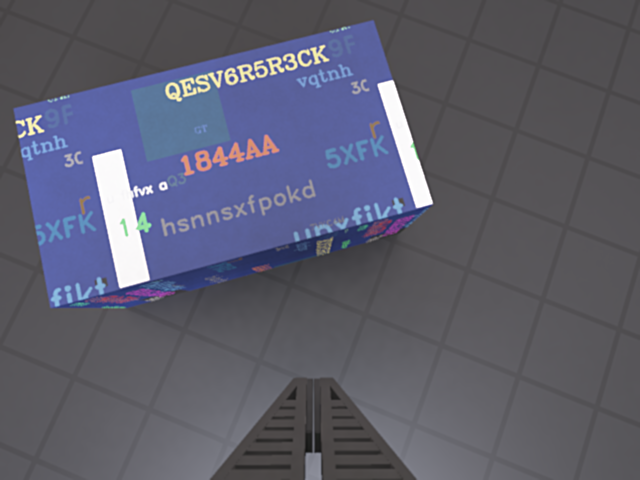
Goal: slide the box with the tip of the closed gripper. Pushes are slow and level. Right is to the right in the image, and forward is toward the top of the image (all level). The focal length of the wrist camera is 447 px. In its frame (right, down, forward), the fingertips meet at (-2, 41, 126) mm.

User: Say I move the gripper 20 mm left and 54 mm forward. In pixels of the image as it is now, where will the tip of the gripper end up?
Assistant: (245, 198)

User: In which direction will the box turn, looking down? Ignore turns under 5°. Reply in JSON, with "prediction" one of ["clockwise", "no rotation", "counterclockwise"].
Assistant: {"prediction": "no rotation"}

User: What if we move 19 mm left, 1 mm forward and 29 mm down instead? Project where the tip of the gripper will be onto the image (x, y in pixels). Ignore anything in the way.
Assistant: (258, 369)

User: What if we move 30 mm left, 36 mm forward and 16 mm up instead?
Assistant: (197, 254)

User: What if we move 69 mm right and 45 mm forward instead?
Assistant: (545, 229)

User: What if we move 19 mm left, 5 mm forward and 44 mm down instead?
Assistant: (262, 354)
